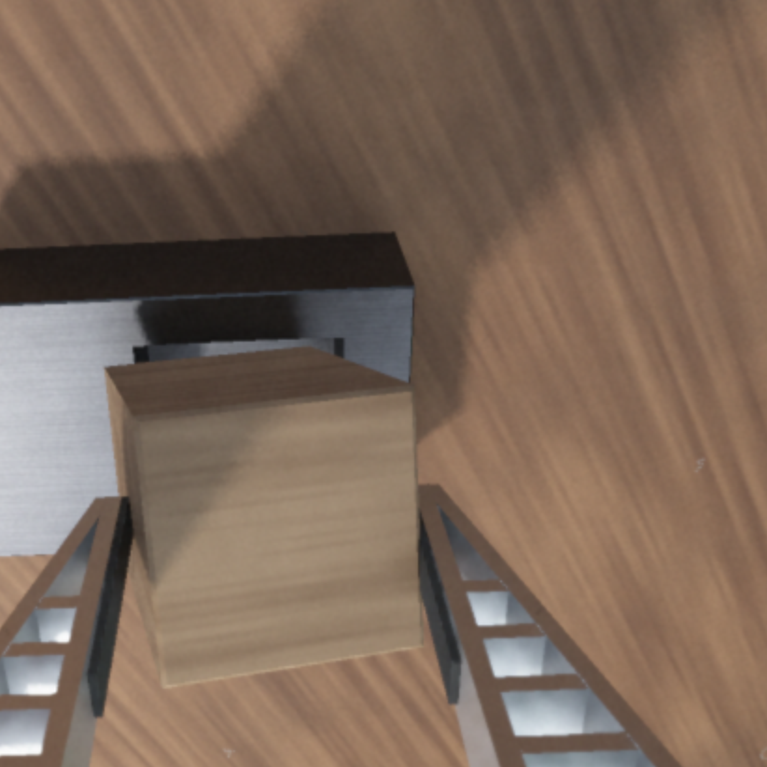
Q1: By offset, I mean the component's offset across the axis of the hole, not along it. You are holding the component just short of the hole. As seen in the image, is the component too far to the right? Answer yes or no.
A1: No

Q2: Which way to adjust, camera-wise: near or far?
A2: Far.

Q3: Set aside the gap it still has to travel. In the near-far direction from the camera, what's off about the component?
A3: It's too near the camera.

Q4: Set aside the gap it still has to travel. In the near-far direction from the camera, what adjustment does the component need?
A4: Move it farther from the camera.

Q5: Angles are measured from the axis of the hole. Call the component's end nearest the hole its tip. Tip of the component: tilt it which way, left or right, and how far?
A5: 11° to the right

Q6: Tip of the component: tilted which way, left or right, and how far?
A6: 11° to the left

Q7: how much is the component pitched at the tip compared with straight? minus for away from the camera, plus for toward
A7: -20°
